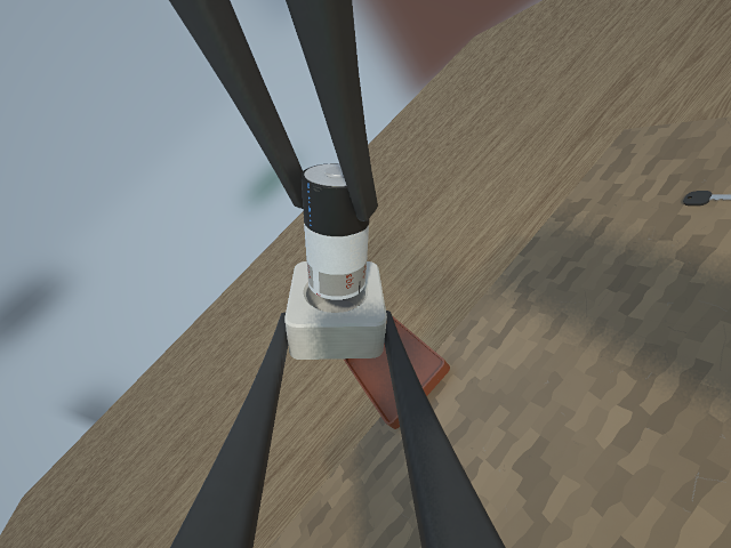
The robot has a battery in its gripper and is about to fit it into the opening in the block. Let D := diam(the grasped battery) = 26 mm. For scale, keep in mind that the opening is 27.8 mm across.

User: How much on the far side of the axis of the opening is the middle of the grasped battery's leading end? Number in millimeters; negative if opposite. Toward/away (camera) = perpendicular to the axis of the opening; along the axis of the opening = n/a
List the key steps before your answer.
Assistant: Tip at (337, 281), opening at (335, 290)
Gap along the axis ≈ 5.7 mm
Pushed straight in, it lands at (337, 291)
Its miss has a component of 1.0 px nearer to the camera
Scale that way ≈ 1.37 px/mm
Offset = 1.0 / 1.37 = 0.7 mm
Final answer: -0.7
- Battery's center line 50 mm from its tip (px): (336, 174)
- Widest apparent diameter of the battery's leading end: 57 px
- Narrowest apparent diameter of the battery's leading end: 35 px
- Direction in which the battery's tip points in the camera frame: [-0.04, 0.81, 0.58]
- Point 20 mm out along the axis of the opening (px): (335, 254)
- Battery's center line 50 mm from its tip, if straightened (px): (336, 174)
